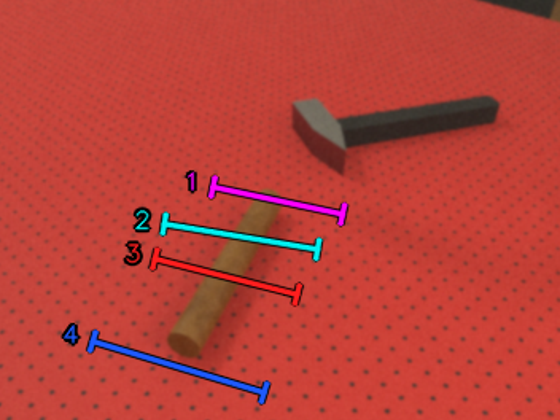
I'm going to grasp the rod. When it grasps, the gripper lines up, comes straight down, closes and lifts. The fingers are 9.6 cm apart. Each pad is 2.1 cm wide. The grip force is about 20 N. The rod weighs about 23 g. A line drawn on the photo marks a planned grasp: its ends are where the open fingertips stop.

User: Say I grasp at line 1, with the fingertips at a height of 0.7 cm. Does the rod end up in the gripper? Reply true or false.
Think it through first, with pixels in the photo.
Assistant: Open fingertips: [213, 187] and [342, 214]
Way in: clear.
The fingers overlap it by 1.2 cm from their tips.
Width at the pads: 1.8 cm
Once gripped, the pads press on it head-on.
Weight: about 23 g
Center of mass: [232, 263], 6.8 cm horizontally from the middle of where it's gripped
The pads can hold that.
Answer: true
